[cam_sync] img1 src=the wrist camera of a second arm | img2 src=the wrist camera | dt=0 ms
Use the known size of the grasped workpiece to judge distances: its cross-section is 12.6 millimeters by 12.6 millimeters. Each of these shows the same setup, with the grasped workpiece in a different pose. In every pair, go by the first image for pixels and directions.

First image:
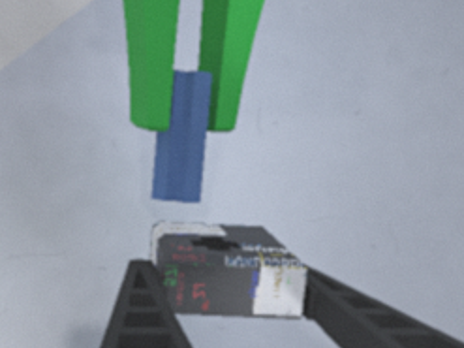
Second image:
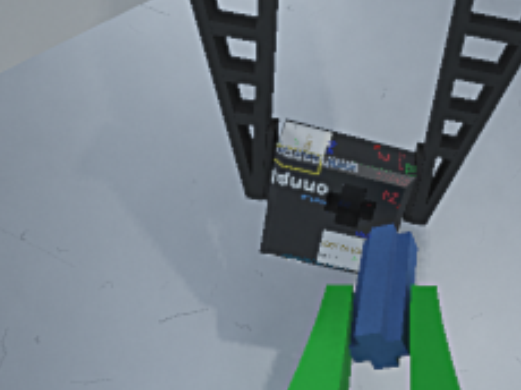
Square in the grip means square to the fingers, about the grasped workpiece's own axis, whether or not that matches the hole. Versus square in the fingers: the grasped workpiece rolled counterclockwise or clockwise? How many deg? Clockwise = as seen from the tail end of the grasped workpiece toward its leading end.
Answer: 18 degrees counterclockwise

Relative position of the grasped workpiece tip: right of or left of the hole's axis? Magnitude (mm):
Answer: 11.5 mm left

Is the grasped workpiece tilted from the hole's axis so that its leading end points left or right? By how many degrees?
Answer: 0 degrees

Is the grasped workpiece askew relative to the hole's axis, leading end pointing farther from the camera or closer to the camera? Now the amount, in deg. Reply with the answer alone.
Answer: 7 degrees closer

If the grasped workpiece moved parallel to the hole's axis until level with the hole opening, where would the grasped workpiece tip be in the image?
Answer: (172, 241)

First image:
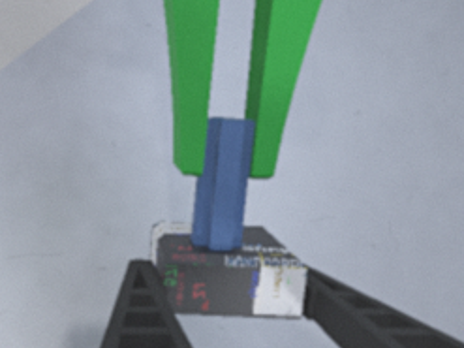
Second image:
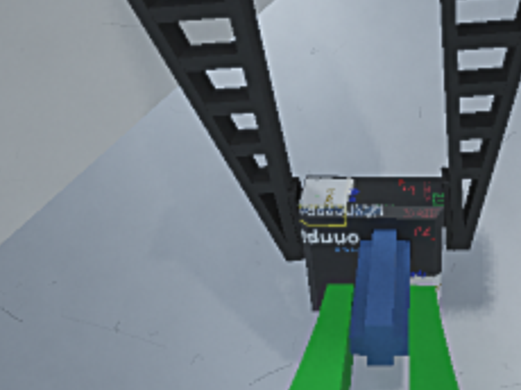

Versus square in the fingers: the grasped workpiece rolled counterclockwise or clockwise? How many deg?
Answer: 0 degrees

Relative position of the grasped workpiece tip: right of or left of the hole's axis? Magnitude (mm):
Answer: 0.0 mm

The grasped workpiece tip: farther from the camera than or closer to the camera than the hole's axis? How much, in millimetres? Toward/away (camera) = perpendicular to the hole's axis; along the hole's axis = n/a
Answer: 0.0 mm

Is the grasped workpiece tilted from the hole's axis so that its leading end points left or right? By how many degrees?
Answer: 0 degrees

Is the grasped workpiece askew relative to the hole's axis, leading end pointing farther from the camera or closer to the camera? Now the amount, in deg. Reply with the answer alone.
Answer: 0 degrees

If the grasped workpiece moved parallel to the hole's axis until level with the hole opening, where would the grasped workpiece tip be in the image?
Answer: (215, 243)

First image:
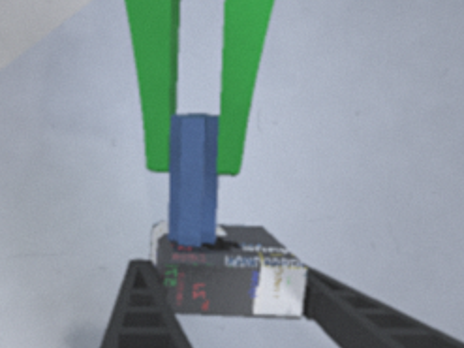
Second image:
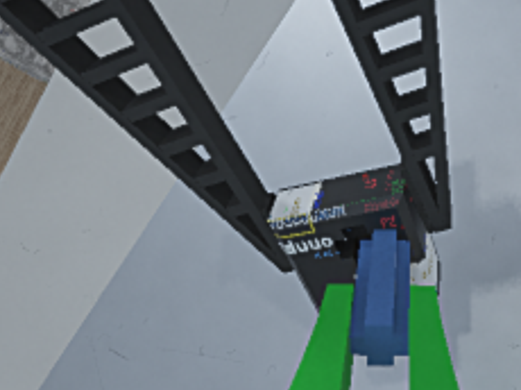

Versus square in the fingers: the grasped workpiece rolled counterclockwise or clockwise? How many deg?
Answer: 0 degrees

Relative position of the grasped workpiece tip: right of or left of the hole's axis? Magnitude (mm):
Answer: 6.4 mm left

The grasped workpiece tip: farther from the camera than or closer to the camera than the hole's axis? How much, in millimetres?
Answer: 0.9 mm farther

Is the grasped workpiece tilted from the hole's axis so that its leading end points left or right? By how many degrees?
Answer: 3 degrees right

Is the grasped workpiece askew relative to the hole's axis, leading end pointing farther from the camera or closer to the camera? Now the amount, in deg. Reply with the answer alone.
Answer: 3 degrees farther

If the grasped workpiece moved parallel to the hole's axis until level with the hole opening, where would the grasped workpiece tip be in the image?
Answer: (191, 240)

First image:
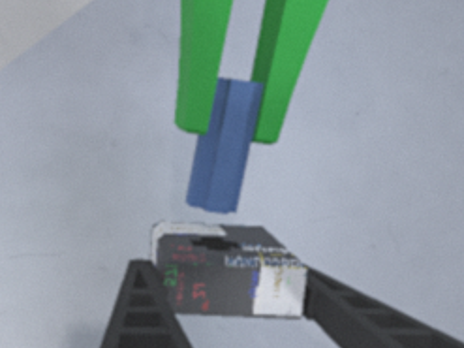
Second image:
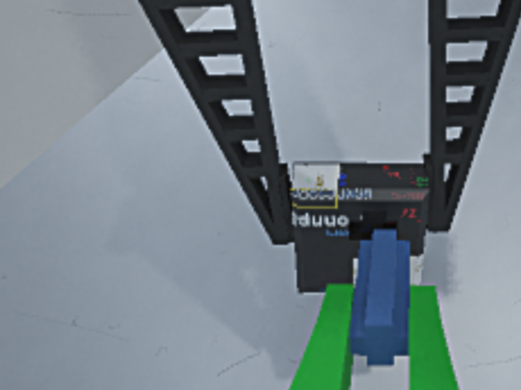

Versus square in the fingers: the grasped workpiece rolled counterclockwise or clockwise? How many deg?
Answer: 0 degrees

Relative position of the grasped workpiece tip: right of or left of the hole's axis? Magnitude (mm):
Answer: 2.2 mm left

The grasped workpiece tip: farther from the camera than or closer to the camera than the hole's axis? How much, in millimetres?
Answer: 2.1 mm closer

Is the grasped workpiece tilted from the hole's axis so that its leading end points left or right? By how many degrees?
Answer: 6 degrees left

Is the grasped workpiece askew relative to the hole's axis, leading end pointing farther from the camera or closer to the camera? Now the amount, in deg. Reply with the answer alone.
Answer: 1 degree closer

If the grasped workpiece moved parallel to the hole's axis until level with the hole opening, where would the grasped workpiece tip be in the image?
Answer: (206, 244)

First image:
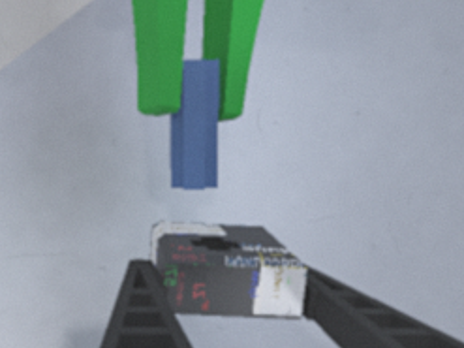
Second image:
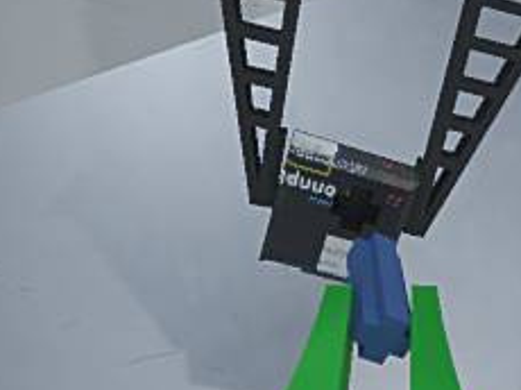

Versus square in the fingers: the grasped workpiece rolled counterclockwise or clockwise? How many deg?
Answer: 30 degrees clockwise

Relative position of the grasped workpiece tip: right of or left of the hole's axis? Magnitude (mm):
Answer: 7.1 mm left

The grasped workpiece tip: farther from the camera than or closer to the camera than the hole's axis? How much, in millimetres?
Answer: 3.5 mm farther

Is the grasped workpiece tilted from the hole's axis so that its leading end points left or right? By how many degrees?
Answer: 5 degrees right

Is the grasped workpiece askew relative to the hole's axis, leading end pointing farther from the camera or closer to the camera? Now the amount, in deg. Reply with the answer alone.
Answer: 4 degrees closer

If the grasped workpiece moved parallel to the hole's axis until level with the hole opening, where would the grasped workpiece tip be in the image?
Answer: (189, 237)
